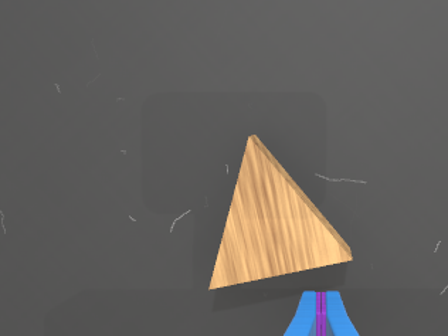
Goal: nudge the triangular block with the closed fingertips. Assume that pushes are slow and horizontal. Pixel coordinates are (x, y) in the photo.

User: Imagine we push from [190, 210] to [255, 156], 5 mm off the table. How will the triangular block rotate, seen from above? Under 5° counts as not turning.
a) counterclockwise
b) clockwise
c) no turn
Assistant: b
